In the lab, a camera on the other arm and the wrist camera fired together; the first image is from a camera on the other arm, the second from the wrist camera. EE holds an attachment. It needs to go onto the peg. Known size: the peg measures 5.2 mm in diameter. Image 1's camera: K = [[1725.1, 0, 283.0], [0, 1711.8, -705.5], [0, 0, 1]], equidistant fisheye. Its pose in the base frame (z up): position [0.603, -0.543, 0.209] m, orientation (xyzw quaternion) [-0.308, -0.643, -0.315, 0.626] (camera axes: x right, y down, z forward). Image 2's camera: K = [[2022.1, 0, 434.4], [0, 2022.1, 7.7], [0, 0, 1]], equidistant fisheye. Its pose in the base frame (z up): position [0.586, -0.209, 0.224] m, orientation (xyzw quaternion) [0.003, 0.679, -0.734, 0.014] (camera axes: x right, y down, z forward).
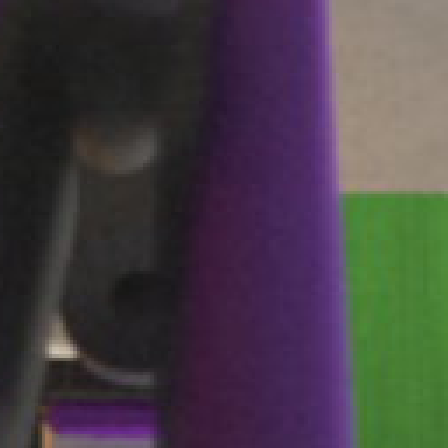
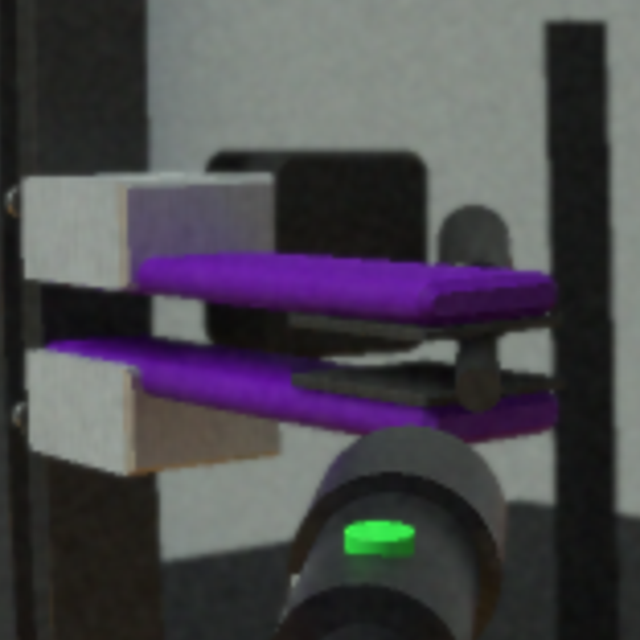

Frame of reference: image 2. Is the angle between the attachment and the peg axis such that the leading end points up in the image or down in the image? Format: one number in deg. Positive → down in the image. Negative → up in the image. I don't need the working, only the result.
0
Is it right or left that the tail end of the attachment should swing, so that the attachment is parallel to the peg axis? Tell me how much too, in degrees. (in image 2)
3 degrees right
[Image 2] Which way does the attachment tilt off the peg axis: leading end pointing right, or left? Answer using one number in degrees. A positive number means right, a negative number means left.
+3
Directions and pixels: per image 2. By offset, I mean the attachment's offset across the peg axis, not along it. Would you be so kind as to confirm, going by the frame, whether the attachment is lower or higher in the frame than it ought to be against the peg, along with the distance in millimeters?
Higher, 2 mm
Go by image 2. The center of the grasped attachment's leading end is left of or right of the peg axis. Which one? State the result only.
Left
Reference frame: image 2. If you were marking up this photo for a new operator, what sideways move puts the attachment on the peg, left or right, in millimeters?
Right, 6 mm
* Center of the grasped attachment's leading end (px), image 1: (139, 297)
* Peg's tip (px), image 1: (117, 134)
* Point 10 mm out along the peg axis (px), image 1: (116, 157)
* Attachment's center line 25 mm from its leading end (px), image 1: (137, 323)
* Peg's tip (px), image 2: (478, 389)
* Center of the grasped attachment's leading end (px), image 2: (410, 518)
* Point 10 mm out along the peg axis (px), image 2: (479, 408)
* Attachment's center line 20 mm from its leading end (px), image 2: (389, 590)
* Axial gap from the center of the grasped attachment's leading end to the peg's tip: 64 mm
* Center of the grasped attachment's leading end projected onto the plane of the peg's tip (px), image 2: (425, 368)
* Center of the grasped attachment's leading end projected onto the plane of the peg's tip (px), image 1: (153, 228)
